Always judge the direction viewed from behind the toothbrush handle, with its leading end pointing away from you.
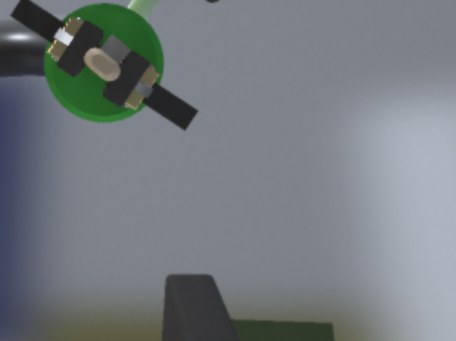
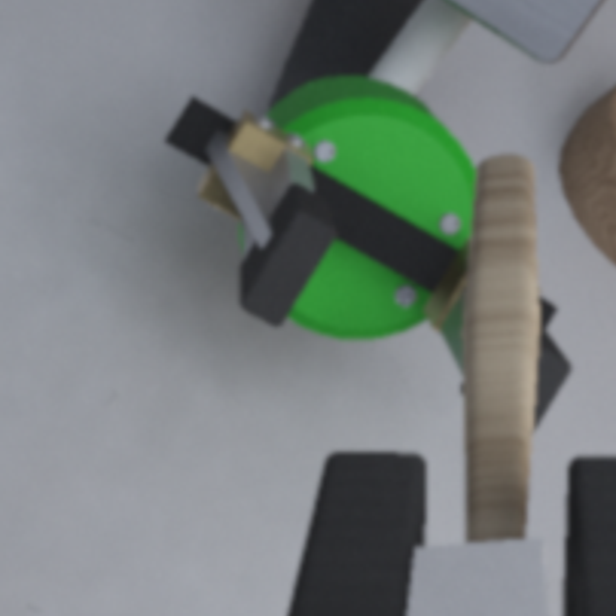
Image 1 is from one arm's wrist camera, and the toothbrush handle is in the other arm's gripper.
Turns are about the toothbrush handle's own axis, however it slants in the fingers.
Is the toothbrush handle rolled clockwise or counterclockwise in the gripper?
Counterclockwise
